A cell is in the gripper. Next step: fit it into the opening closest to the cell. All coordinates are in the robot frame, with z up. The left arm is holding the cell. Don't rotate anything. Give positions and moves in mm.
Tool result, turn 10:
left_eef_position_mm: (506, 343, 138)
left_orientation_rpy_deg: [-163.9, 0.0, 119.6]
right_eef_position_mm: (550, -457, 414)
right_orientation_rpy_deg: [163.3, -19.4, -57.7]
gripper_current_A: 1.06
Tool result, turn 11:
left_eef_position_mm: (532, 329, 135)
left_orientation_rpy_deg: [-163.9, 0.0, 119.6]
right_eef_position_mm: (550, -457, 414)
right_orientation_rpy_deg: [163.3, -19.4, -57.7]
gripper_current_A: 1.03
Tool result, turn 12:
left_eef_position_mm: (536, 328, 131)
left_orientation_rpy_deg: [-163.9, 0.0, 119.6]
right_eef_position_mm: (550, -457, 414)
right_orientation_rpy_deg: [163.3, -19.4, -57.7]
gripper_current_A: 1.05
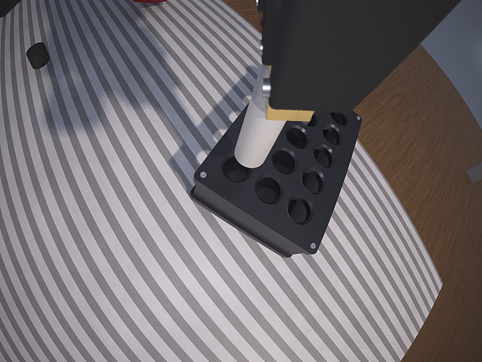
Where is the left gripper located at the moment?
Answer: (536, 328, 131)

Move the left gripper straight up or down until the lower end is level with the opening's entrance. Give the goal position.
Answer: (536, 328, 100)

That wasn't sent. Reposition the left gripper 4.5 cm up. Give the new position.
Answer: (536, 328, 176)
